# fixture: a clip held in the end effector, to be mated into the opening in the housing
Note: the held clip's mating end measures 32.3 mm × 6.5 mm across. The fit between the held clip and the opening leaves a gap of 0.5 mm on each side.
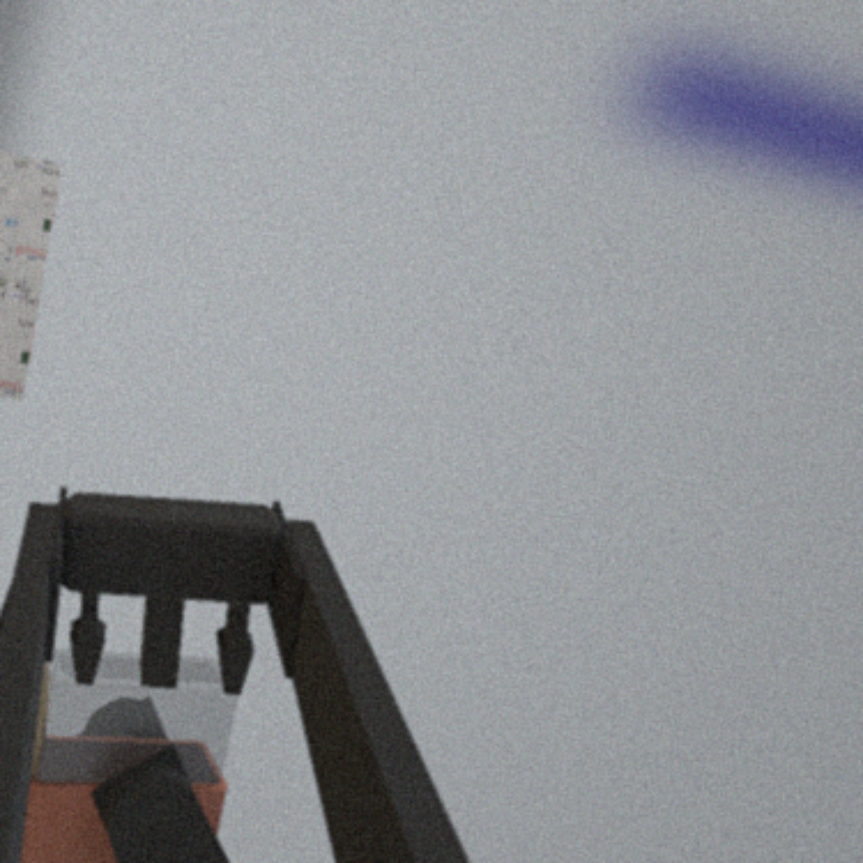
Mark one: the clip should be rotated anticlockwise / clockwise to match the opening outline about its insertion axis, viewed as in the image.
anticlockwise
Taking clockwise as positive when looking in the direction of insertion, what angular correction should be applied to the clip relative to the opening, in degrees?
-14°
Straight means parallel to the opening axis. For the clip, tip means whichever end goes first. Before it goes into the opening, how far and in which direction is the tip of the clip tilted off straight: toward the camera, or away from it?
11° away from the camera
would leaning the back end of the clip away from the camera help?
yes
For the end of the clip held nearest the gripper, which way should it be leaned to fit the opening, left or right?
right
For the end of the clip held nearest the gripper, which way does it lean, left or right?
left
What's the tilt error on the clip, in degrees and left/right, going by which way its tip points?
6° right
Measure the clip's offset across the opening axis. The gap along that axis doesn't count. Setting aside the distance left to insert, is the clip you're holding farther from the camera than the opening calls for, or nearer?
Nearer
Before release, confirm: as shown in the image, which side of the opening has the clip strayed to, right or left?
Right
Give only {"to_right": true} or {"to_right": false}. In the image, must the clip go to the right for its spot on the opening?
{"to_right": false}
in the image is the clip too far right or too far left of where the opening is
too far right
